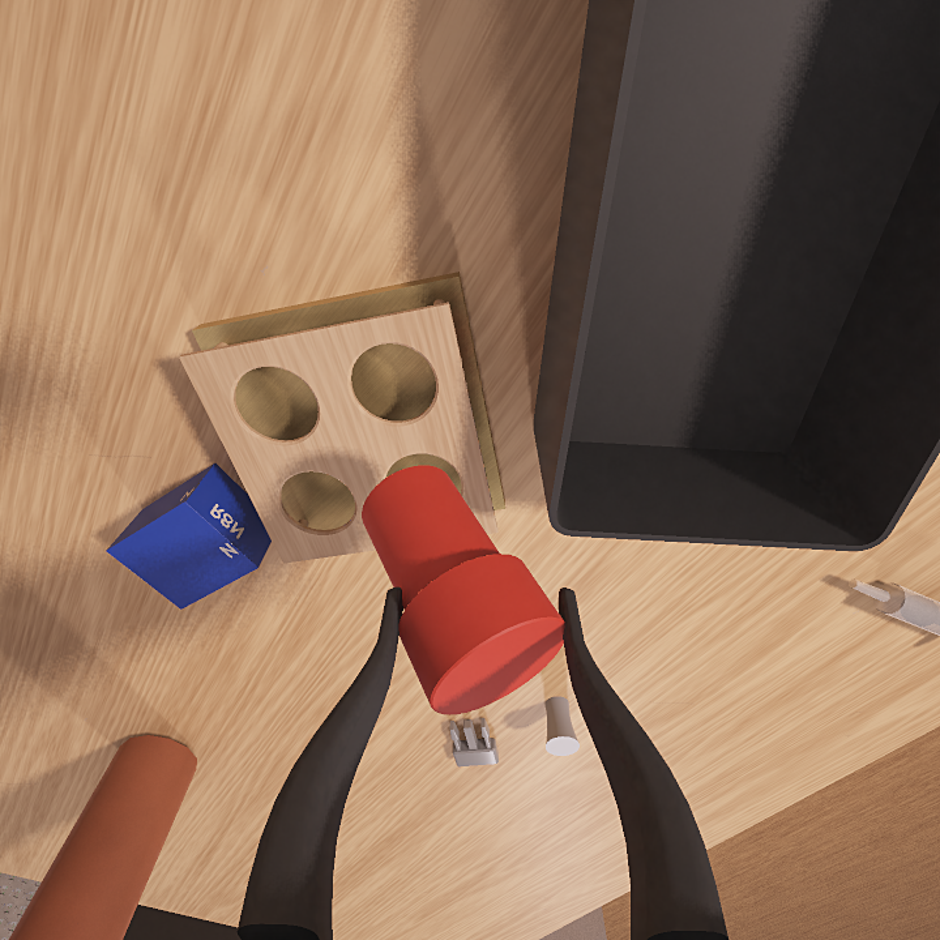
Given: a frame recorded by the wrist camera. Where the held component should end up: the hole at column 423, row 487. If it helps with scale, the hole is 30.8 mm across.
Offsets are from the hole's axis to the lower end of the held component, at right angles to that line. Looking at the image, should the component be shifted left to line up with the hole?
No

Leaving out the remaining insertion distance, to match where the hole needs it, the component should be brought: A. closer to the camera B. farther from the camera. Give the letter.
B

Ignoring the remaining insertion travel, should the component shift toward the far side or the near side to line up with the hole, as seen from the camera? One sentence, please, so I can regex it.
It should shift toward the far side.

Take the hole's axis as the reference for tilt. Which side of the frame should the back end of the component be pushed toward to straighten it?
Left

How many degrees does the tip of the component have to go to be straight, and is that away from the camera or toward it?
7°, away from the camera
